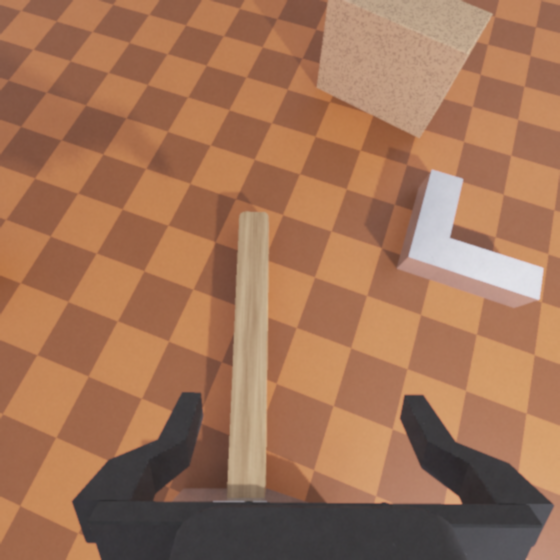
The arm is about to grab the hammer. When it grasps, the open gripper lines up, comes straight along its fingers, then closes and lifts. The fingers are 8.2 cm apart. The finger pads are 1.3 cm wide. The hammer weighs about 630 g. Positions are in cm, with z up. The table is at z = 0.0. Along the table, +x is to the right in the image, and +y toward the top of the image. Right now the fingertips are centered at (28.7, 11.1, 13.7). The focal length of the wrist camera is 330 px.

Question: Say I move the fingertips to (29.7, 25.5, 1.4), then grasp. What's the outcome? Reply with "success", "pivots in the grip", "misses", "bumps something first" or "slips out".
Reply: bumps something first

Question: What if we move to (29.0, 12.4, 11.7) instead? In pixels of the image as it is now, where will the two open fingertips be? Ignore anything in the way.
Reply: (219, 373) and (389, 375)

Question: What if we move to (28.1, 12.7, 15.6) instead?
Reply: (178, 360) and (399, 362)

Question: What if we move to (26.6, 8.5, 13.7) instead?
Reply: (145, 474) and (356, 476)
